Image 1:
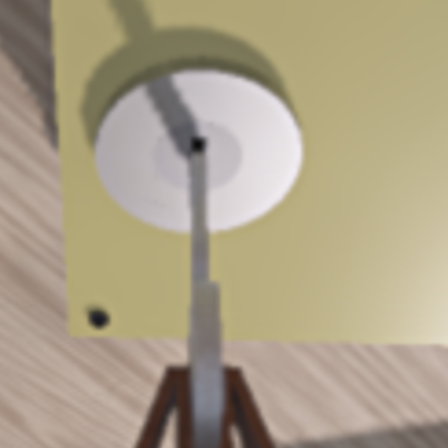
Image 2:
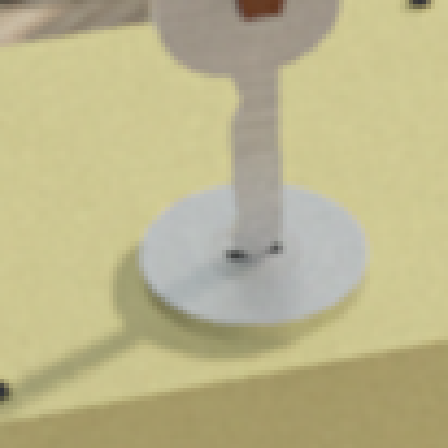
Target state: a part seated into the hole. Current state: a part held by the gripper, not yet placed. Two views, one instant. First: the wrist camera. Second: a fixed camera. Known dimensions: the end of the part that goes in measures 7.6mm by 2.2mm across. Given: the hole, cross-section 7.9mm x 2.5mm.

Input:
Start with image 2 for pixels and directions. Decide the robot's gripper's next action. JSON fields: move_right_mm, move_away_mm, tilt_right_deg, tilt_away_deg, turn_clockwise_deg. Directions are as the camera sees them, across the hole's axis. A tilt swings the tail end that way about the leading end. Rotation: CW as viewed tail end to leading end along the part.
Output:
{"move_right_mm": -0.1, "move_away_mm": 0.0, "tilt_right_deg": 0, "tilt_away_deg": 0, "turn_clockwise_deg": 0}
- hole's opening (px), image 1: [197, 157]
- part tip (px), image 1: [197, 158]
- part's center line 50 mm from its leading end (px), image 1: [203, 429]
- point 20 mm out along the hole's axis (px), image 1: [199, 254]
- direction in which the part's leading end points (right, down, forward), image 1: [0.01, -0.81, 0.59]
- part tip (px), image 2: [255, 250]
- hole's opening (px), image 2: [254, 251]
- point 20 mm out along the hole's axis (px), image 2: [250, 134]
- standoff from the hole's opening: 0.2 mm
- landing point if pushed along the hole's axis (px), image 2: [255, 251]
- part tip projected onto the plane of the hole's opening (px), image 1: [197, 158]

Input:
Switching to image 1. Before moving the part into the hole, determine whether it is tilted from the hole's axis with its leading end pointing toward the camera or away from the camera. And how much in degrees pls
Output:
0 degrees
